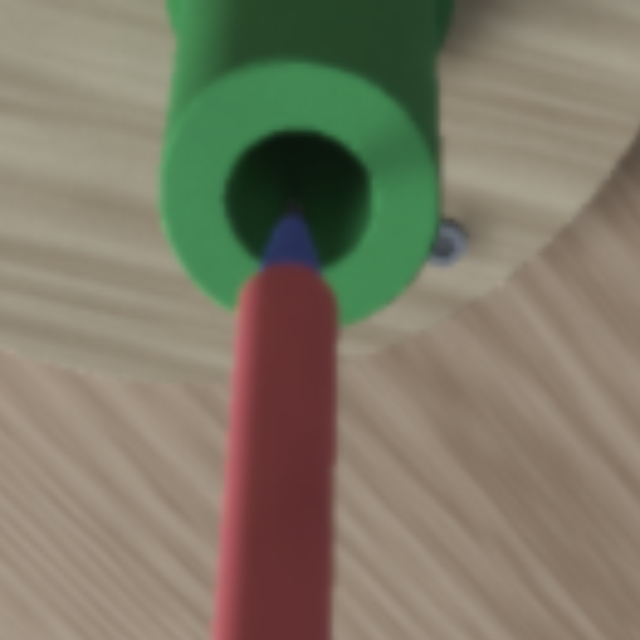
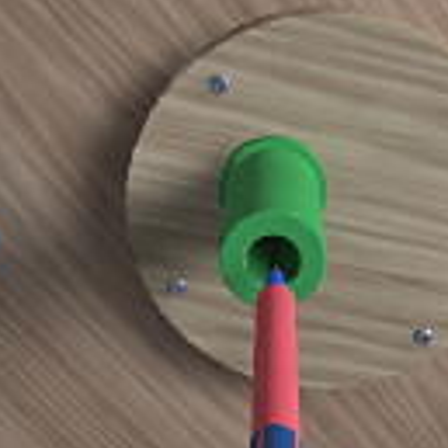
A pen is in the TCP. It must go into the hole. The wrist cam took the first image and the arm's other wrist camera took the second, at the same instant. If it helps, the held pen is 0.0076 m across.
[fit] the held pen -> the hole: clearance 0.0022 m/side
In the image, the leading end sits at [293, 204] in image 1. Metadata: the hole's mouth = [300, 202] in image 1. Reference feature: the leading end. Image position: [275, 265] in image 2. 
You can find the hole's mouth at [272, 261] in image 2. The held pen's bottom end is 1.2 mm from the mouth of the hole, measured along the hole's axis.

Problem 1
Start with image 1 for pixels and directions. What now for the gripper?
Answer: It's lined up and straight, so push it straight in.
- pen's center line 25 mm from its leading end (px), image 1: [285, 364]
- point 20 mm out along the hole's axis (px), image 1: [295, 326]
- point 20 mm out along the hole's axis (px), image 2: [272, 303]
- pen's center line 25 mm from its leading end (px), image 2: [275, 320]
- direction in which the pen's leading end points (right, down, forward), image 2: [0.00, -0.41, 0.91]
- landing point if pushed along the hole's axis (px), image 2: [275, 263]
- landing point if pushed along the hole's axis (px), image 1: [293, 197]
